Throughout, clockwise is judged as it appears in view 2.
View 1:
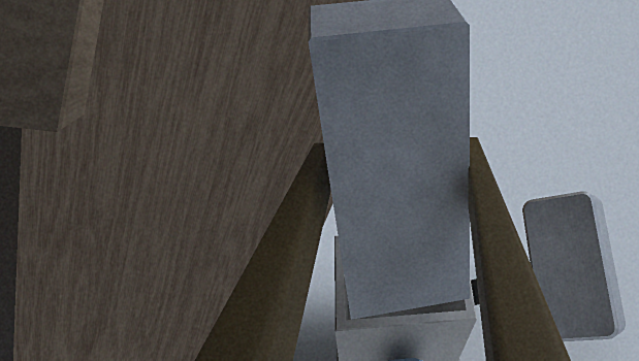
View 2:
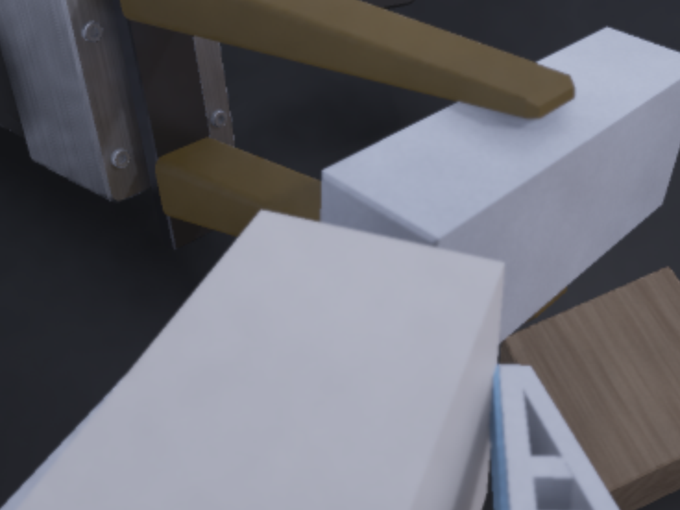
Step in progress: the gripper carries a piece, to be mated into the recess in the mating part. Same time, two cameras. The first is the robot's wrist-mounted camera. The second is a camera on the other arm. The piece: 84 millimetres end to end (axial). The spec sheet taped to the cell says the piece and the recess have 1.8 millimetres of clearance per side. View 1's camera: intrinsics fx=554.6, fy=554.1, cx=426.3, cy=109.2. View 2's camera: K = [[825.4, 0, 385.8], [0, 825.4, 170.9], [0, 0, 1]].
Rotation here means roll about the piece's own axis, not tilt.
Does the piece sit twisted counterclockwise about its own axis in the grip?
no
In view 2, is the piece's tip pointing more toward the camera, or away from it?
toward
